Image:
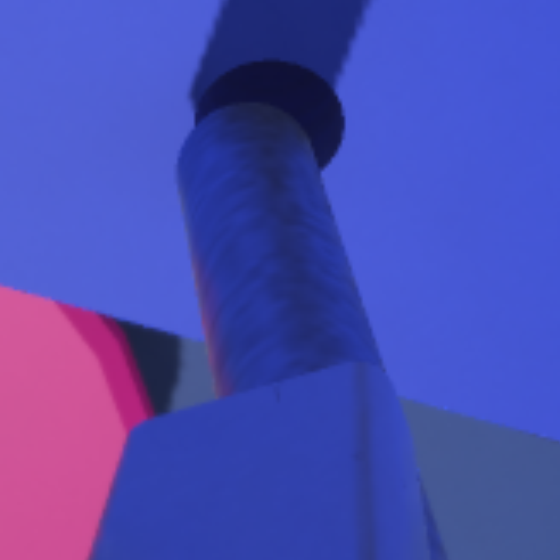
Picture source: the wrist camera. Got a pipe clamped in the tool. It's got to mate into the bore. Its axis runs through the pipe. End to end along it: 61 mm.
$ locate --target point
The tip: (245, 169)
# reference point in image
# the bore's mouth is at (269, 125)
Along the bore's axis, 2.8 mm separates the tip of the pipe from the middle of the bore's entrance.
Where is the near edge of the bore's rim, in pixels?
(269, 60)

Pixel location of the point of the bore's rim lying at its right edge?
(344, 124)

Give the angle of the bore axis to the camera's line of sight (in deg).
36

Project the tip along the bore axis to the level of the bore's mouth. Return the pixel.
(245, 138)

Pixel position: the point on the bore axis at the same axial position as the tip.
(269, 156)

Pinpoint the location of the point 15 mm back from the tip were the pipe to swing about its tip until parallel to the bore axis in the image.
(243, 363)

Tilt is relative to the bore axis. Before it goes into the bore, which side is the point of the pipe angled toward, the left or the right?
It's angled toward the left.

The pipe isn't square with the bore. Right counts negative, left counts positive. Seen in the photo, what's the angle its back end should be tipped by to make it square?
7°

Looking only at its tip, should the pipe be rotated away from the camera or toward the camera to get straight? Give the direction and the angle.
Toward the camera, 12°

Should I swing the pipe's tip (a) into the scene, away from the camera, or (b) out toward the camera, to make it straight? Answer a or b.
b

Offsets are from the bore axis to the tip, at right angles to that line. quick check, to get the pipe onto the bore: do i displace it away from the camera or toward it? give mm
toward the camera, 0.8 mm

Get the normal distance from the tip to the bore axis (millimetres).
1.6
